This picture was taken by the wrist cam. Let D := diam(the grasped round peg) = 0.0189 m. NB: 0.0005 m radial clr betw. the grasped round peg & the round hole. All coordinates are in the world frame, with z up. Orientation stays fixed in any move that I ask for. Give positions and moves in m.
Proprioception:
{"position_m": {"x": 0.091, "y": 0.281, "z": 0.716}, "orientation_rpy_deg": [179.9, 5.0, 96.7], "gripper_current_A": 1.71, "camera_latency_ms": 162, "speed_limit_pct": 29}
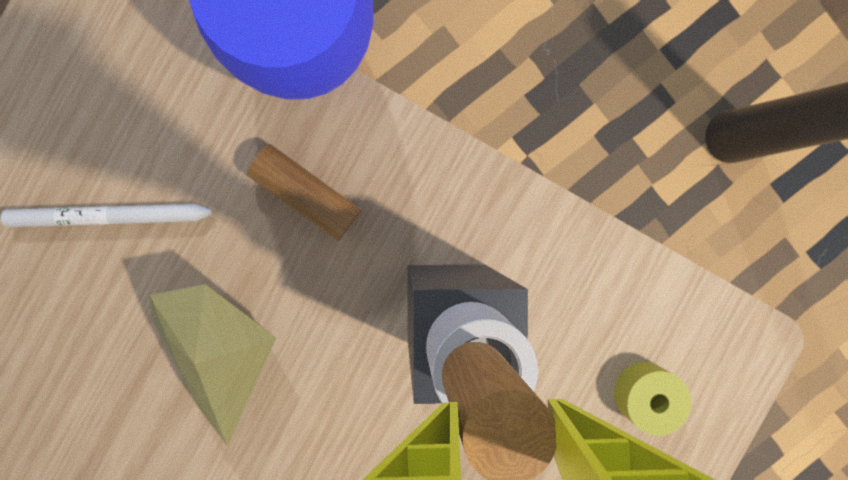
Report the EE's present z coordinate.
0.716 m
